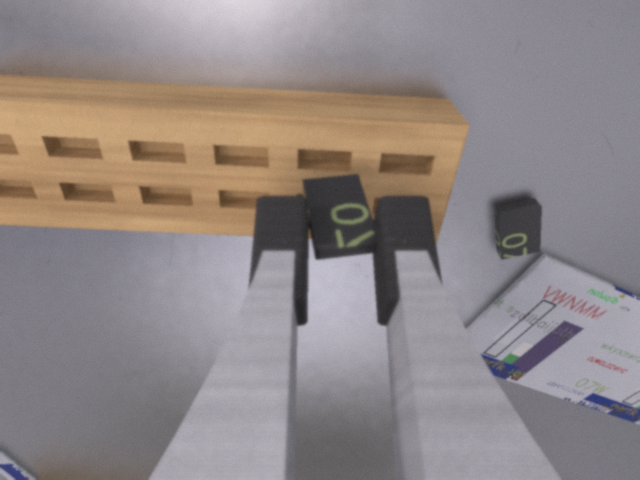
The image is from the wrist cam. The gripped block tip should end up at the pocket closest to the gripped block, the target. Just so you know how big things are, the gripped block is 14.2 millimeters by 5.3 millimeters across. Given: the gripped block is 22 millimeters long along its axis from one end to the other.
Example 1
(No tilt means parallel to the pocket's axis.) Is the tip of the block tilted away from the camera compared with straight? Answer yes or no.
no
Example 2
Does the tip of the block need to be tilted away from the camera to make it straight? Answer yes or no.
yes
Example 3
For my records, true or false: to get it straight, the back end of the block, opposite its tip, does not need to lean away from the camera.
True
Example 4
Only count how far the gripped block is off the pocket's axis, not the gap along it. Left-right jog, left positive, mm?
1 mm
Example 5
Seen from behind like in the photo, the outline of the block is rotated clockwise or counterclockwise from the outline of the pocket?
counterclockwise
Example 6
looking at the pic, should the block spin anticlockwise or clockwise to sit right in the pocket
clockwise
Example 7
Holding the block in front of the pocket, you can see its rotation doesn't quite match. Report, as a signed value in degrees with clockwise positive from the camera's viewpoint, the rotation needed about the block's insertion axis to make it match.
+3 degrees
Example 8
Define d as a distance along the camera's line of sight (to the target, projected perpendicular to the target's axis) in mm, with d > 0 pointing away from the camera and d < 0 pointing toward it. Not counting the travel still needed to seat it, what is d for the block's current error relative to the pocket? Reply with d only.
1
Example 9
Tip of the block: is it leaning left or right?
Left.
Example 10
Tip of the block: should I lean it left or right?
Right.
